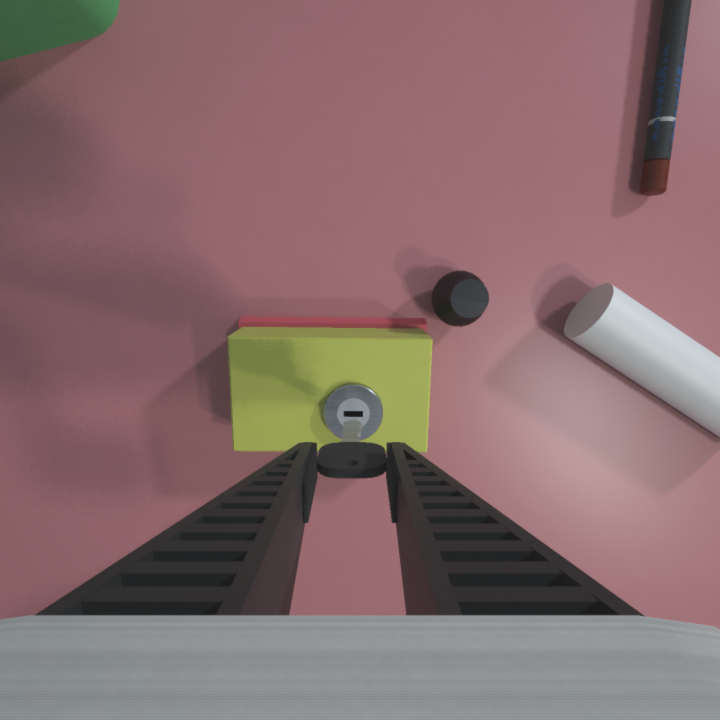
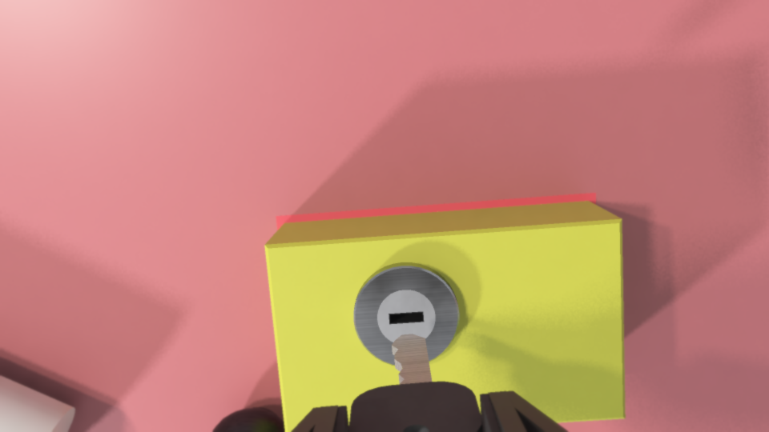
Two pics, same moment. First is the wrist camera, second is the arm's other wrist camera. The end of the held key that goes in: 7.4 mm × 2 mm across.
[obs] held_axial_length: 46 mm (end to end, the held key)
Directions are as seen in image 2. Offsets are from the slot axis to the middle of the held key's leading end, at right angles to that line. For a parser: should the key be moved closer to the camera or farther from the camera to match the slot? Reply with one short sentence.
It should be moved closer to the camera.

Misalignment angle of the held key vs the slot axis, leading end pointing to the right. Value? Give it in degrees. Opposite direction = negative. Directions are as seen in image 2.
-1

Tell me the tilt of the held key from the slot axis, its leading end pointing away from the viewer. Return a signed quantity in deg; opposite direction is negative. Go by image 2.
-1

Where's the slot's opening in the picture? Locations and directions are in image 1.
(353, 413)

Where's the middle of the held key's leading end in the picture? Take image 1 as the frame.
(353, 422)

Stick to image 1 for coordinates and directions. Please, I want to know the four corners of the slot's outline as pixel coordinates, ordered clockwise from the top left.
(343, 410), (363, 410), (363, 416), (343, 416)

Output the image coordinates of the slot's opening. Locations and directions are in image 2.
(406, 317)

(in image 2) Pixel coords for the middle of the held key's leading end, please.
(407, 338)

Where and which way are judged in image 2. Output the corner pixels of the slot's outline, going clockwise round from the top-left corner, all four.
(388, 313), (423, 311), (424, 321), (389, 324)

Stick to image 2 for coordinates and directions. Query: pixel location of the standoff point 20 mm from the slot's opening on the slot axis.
(407, 349)

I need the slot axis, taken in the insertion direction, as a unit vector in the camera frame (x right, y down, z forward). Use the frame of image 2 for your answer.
[0.02, -0.17, 0.98]

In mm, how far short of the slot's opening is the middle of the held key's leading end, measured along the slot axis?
11.8 mm

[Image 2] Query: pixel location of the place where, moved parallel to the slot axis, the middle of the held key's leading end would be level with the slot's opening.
(406, 320)

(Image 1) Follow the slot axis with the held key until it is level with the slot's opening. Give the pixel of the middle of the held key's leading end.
(353, 412)

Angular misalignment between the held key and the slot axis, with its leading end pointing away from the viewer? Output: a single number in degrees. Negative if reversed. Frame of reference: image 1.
1

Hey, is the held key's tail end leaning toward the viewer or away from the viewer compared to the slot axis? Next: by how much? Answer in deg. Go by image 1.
toward, 1°
